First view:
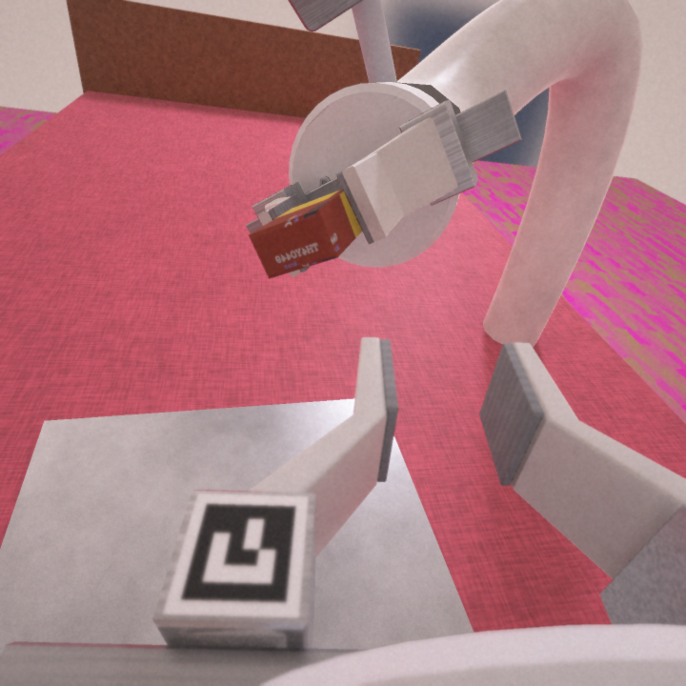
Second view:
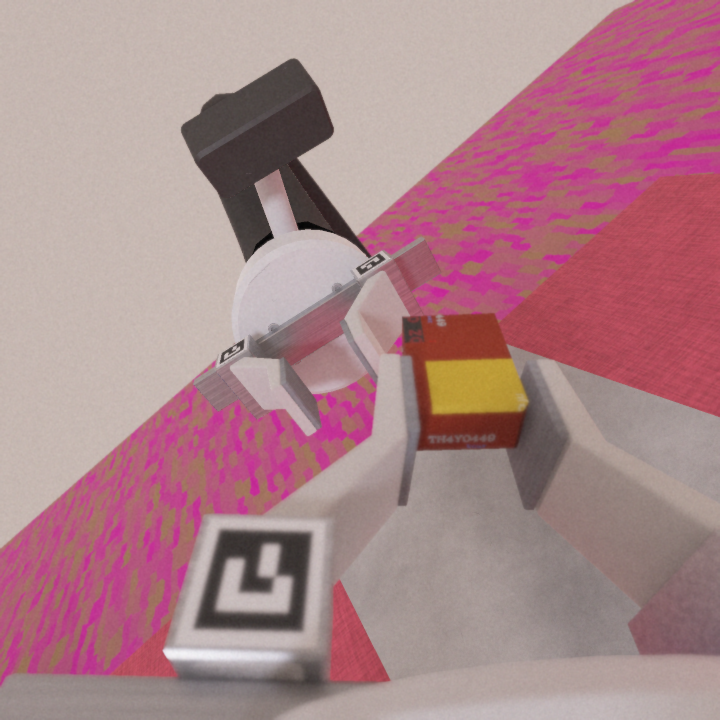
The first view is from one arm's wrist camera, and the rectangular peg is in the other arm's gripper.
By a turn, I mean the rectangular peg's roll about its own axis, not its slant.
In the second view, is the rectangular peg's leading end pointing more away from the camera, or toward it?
Away
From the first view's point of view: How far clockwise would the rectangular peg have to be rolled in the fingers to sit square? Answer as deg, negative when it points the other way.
-5
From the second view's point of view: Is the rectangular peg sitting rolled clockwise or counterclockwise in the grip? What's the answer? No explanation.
Counterclockwise
